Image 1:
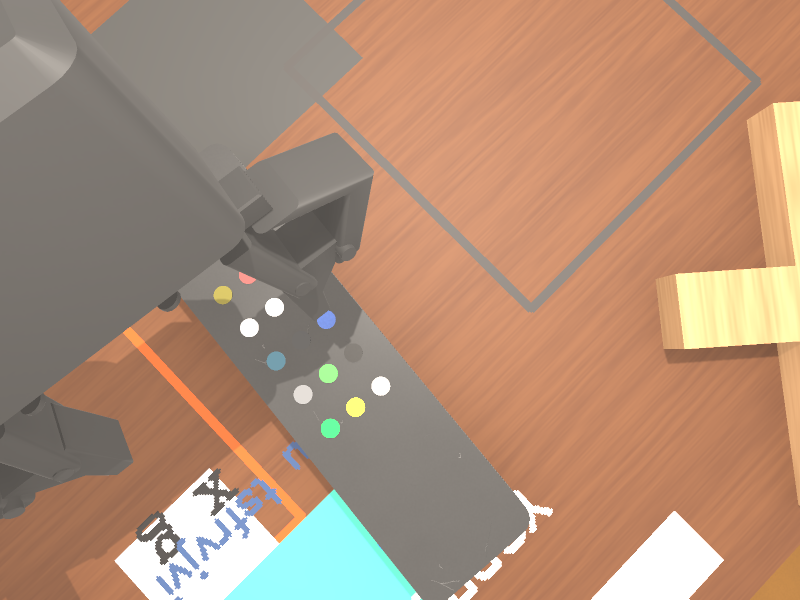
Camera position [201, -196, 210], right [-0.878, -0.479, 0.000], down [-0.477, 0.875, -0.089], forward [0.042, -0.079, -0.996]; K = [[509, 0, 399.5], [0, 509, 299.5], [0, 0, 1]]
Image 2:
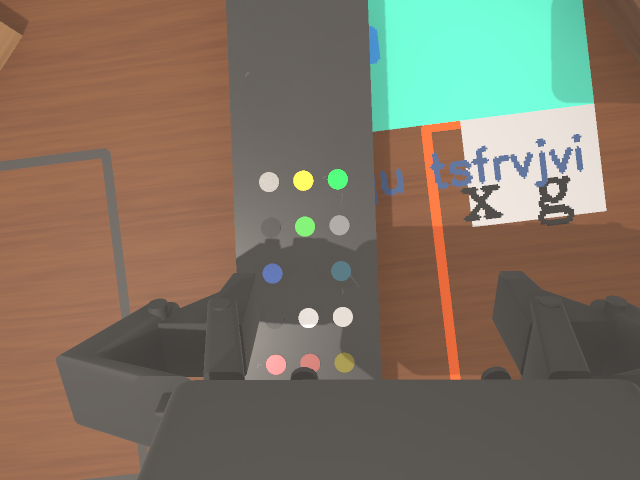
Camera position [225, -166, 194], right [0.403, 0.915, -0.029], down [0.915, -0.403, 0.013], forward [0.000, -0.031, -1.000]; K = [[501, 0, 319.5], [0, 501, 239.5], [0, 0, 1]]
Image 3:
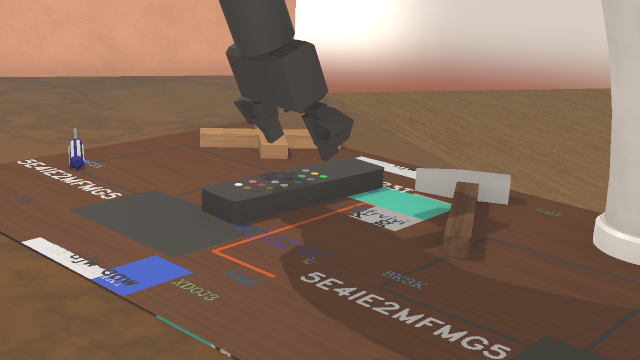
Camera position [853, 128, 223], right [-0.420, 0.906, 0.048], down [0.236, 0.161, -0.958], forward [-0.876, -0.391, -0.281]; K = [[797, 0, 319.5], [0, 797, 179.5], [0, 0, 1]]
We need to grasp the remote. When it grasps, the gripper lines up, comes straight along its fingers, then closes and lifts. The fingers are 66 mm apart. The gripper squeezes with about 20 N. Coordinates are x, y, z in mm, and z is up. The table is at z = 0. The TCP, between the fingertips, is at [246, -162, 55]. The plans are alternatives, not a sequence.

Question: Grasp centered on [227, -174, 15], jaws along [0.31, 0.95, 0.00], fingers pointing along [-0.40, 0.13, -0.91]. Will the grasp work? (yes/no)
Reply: yes

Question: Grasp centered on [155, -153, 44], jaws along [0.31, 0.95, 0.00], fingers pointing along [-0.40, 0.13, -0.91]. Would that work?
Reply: No.

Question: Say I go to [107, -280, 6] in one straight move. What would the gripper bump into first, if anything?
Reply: The cross-shaped wooden block

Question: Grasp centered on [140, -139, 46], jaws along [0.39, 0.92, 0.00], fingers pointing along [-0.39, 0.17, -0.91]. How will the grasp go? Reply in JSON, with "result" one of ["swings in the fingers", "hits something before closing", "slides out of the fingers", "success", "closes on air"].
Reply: {"result": "closes on air"}

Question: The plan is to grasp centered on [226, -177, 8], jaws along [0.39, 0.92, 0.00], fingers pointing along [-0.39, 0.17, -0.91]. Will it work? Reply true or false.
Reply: true

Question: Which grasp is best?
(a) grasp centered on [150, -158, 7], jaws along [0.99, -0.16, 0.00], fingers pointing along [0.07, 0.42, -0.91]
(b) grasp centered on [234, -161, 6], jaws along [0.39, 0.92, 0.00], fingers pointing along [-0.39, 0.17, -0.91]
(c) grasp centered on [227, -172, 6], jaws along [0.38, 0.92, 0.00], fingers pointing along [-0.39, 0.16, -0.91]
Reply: (c)
